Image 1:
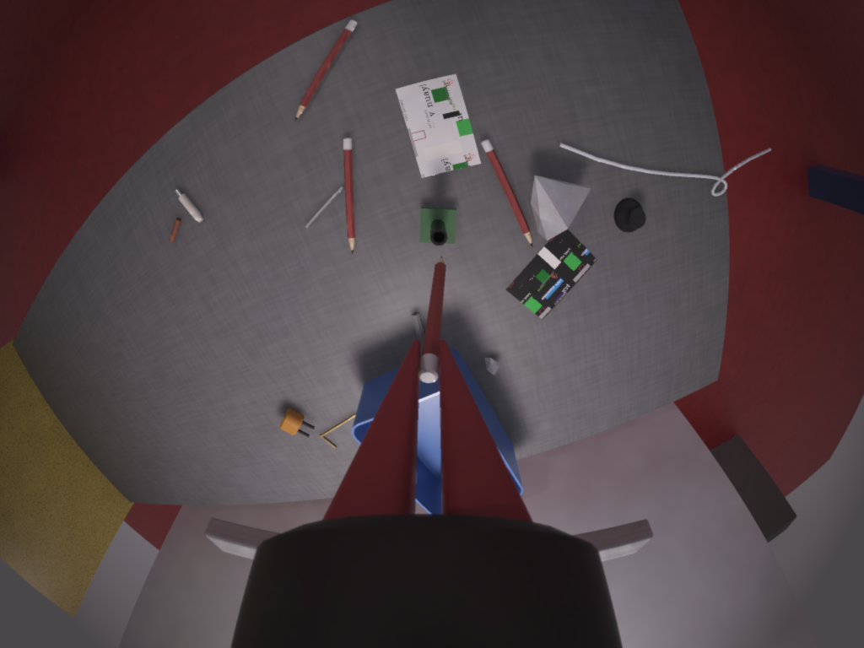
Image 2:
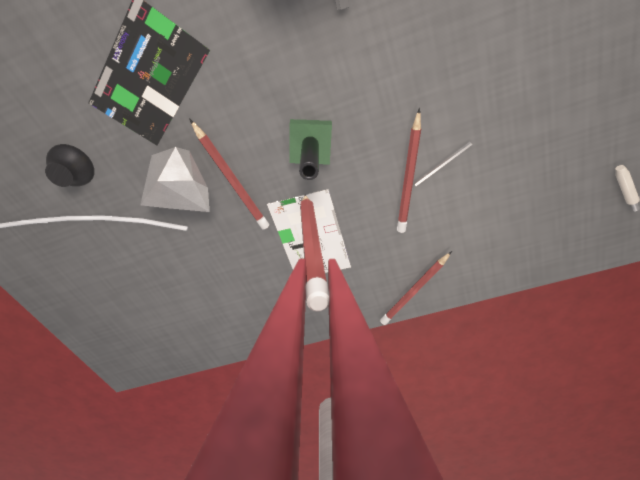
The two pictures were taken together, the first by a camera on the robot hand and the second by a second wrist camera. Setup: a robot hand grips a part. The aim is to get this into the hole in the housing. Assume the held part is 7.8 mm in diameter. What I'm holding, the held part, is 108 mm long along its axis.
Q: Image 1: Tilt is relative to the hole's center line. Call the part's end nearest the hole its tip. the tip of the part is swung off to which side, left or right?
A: right
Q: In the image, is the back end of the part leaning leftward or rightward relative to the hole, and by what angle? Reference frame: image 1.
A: Leftward, 4.1°
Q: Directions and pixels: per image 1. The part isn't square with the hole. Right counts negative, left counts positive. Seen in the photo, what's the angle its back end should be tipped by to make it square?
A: -4.1°
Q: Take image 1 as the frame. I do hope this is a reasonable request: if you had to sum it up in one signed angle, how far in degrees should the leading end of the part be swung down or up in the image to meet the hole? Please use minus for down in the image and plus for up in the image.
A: -9.6°
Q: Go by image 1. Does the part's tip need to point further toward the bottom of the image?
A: Yes
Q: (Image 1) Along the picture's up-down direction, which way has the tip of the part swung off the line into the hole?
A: Upward
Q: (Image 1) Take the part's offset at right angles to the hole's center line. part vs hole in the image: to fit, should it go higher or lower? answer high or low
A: high
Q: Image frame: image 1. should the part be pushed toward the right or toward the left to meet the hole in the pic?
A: toward the left
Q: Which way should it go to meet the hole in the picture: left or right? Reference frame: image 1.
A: Left
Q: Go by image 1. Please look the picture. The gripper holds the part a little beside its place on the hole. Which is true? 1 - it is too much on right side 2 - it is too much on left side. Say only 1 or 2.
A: 1
